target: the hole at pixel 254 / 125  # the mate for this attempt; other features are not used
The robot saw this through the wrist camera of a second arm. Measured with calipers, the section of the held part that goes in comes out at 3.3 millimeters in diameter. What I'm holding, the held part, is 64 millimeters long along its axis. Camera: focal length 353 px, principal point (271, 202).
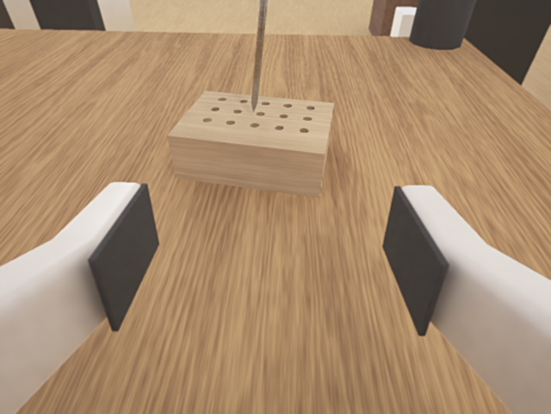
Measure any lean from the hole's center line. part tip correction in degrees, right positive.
7
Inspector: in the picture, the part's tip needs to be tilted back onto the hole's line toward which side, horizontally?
Right
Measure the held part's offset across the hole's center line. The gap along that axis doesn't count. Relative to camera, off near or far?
Far
